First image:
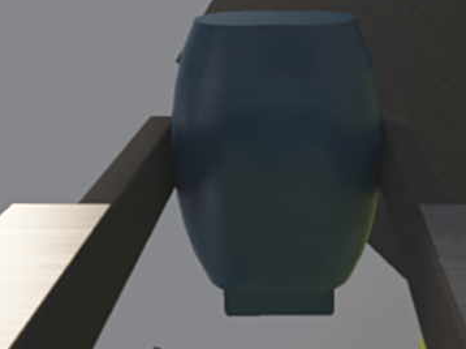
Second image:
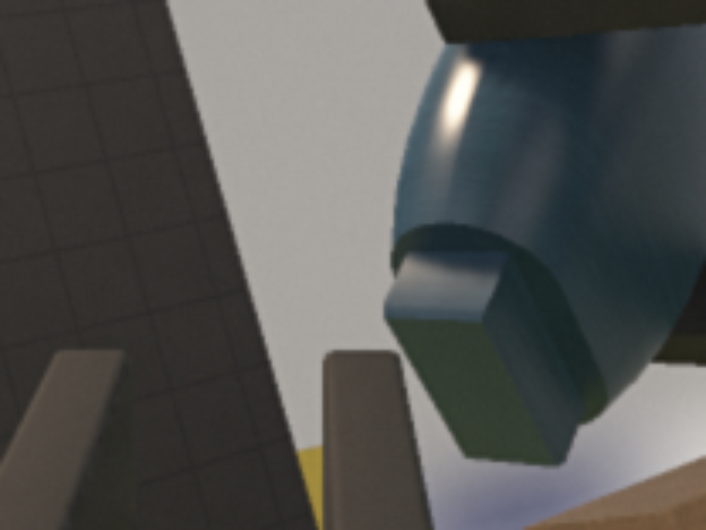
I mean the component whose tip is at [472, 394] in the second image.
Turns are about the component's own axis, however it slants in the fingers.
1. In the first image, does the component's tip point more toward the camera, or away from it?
Away
